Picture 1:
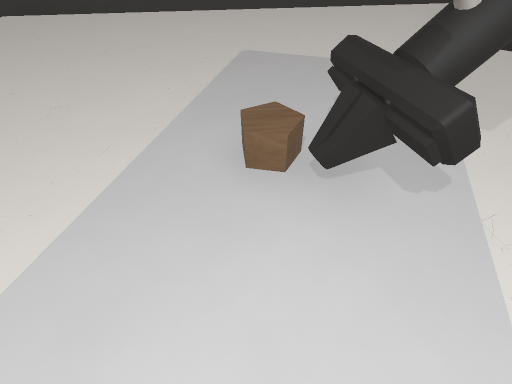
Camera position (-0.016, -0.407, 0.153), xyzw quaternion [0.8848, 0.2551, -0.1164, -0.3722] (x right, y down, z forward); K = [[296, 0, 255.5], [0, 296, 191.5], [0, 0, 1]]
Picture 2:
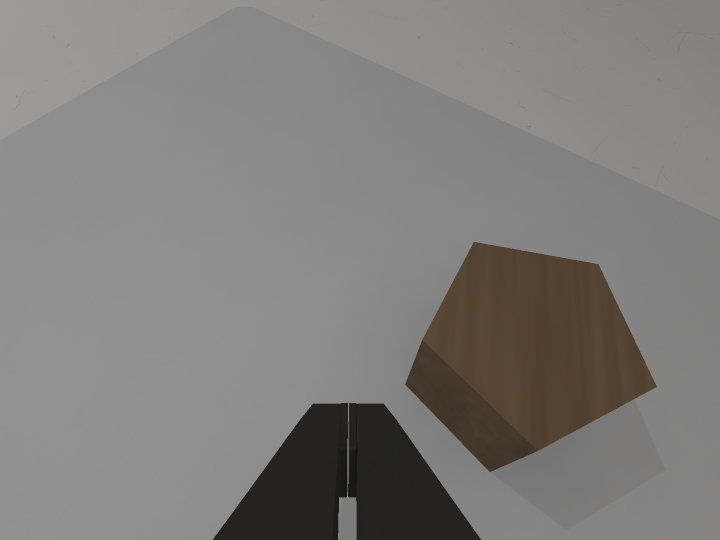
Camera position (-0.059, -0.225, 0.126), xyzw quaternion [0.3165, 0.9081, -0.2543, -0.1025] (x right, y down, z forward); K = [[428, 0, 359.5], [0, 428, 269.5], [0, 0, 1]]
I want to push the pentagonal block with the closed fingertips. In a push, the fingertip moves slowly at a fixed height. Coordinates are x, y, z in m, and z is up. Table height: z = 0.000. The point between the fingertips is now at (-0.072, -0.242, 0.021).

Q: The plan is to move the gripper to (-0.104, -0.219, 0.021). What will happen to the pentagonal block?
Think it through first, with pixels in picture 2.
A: The push goes from (348, 425) to (512, 417).
In picture 2, it goes mostly right.
The center of mass is at (512, 355). Projected to the push's height, it's at (517, 349).
The push's line passes below the center of mass.
Pushing right, below the center of mass, turns it counterclockwise.
Answer: It slides, and turns counterclockwise by about 30° (seen from above).

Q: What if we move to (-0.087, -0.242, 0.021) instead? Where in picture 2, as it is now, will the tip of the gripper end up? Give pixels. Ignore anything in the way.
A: (395, 386)

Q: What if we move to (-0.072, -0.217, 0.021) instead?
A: (420, 521)

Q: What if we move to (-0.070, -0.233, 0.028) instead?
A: (367, 459)
